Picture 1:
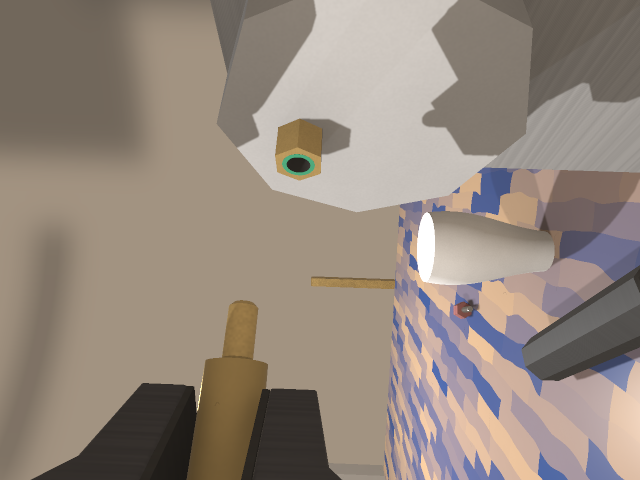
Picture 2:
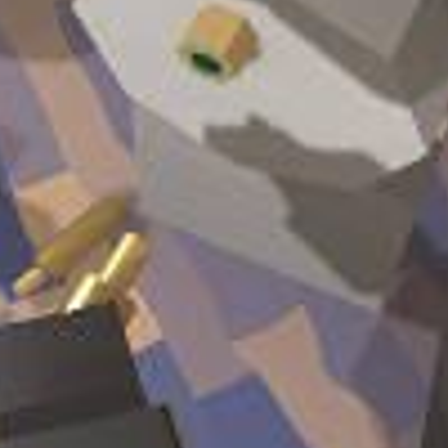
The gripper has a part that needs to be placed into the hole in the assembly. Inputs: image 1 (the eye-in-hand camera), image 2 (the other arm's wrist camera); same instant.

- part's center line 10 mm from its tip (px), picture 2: [110, 287]
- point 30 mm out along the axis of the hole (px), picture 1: [289, 274]
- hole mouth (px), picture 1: [298, 165]
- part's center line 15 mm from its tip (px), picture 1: [234, 387]
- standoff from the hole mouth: 39.4 mm

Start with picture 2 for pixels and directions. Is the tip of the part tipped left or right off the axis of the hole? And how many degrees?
1.8 degrees right
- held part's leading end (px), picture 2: [141, 238]
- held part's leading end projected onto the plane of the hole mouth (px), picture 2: [242, 57]

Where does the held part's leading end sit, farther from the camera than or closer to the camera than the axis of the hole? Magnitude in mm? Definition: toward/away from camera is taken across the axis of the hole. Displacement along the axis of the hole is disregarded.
9.0 mm closer

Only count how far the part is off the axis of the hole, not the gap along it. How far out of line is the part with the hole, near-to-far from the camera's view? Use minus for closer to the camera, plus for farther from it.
-9.0 mm

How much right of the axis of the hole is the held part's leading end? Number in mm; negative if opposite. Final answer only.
5.2

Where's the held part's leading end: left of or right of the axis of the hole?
right
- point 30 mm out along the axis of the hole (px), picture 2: [131, 194]
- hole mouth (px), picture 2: [206, 63]
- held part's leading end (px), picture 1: [244, 303]
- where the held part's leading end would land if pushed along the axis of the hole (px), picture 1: [265, 144]
